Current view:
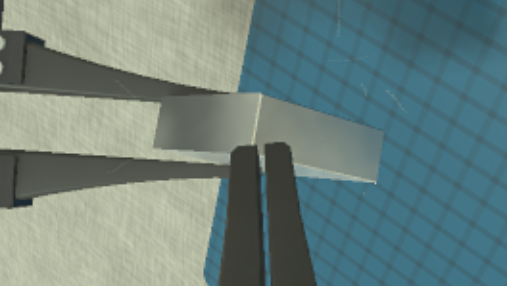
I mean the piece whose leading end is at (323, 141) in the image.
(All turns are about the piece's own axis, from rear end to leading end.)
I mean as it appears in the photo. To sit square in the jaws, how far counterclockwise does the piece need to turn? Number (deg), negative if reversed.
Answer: 6.6
